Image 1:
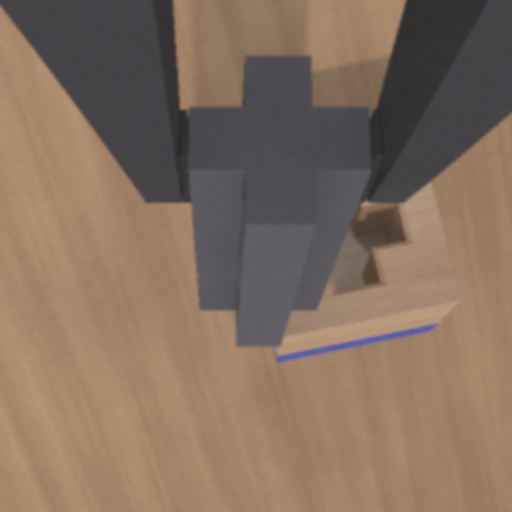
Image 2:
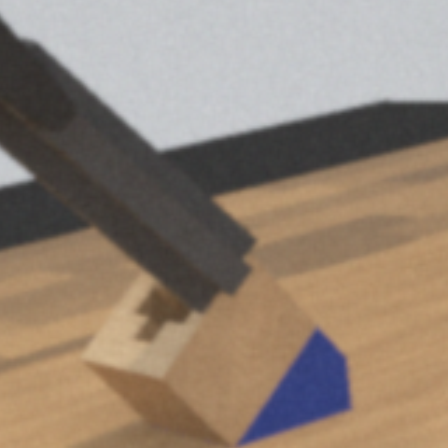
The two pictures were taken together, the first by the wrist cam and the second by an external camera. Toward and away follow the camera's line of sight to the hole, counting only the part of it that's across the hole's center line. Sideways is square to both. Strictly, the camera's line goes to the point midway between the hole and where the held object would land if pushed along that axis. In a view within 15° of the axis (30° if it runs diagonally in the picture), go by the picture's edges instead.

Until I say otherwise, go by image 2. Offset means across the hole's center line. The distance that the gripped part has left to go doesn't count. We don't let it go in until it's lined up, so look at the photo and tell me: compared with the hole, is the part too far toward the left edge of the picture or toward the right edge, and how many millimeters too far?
Toward the right edge, 15.9 mm
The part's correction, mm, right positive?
-15.9 mm
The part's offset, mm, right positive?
15.9 mm
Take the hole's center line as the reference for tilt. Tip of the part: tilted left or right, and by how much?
Right by 5°
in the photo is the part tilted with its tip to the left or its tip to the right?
right
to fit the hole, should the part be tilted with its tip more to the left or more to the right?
left
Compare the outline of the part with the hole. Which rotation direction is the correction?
Counterclockwise
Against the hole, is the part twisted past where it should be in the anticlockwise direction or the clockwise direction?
clockwise
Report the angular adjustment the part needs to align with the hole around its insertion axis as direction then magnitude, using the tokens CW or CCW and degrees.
CCW 11
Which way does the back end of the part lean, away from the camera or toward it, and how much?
Away from the camera, 3 degrees.
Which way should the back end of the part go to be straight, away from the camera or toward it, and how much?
Toward the camera, 3 degrees.
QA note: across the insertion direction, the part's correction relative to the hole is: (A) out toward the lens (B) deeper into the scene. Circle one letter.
B
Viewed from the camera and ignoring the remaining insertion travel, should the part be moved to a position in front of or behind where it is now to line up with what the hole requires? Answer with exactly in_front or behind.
behind
